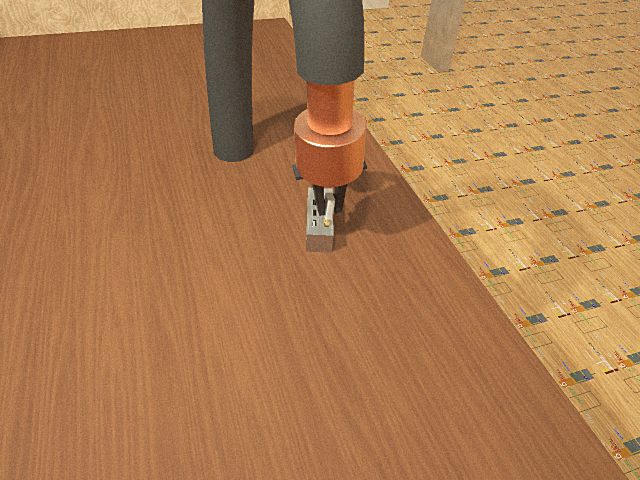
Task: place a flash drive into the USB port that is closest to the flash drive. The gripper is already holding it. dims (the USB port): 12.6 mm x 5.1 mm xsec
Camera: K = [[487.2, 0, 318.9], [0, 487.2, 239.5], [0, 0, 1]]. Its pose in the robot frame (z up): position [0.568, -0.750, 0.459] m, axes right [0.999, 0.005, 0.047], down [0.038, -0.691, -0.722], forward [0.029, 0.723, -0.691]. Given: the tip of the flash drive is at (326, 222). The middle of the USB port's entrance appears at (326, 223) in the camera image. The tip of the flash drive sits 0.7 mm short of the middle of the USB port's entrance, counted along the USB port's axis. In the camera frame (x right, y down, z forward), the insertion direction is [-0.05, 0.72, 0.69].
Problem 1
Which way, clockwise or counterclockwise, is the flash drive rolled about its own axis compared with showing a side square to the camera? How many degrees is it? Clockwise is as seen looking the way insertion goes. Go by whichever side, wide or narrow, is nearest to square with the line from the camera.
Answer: Hard to tell from this view: somewhere between 10° clockwise and 29° counterclockwise. A closer look or another angle would help.

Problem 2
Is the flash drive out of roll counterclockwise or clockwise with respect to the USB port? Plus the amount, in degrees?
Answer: Unclear from this view: somewhere between 11° clockwise and 28° counterclockwise. I'd look again from closer, or from another side.

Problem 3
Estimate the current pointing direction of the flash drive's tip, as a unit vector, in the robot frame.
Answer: [-0.06, -0.08, -1.00]

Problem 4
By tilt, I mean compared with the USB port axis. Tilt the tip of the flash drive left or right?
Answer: Right

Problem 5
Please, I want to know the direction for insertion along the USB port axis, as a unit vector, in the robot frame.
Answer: [0.00, 0.00, -1.00]

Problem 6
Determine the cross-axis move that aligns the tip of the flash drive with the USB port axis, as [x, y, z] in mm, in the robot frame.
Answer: [0.1, 0.0, 0.0]
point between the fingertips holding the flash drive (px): (329, 210)
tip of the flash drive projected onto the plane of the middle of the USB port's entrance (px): (326, 223)
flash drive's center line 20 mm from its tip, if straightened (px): (327, 211)
